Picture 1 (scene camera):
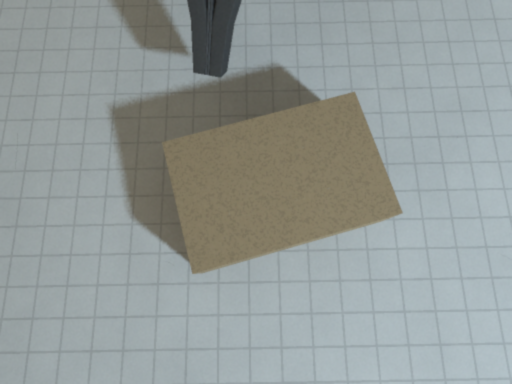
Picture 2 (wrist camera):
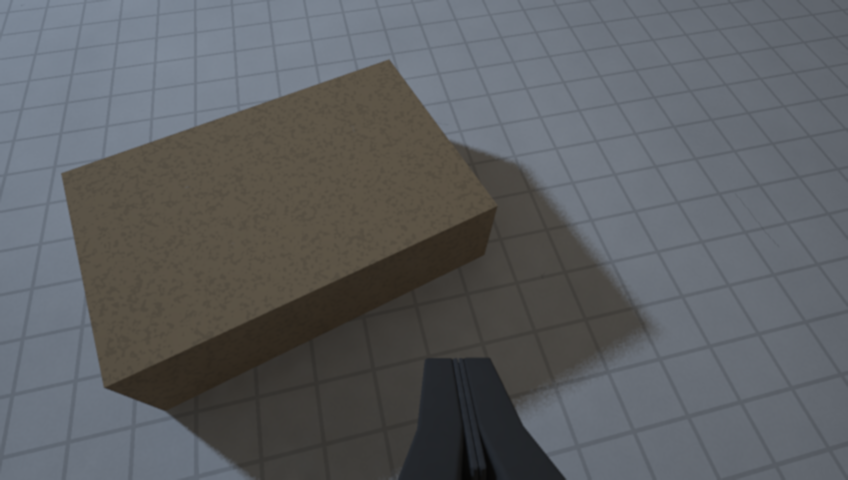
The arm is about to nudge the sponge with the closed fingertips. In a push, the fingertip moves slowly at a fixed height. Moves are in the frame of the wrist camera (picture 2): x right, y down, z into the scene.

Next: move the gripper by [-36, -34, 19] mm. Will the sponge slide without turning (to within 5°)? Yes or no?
Yes
